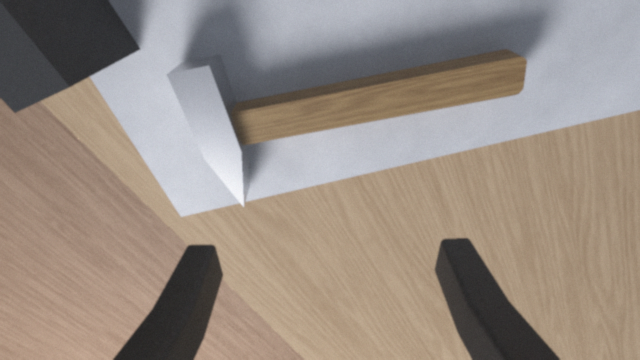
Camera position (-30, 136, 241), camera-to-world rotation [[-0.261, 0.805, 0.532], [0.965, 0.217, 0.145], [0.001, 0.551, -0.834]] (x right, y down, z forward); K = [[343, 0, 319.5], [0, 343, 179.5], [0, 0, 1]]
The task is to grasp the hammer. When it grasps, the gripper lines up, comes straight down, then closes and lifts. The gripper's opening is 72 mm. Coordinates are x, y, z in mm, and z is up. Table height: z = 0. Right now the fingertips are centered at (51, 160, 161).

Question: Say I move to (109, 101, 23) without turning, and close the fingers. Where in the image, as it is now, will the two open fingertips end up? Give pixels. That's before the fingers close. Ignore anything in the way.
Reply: (175, 159) and (273, 157)

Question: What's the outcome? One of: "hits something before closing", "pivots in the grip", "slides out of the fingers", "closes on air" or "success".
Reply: success
